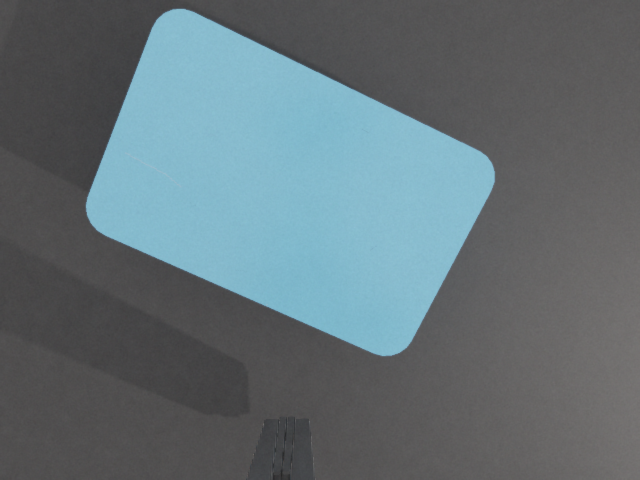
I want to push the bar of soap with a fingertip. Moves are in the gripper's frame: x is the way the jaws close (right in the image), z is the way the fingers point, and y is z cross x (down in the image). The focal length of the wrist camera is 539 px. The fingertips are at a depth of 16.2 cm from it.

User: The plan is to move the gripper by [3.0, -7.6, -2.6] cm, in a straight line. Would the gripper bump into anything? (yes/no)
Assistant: yes
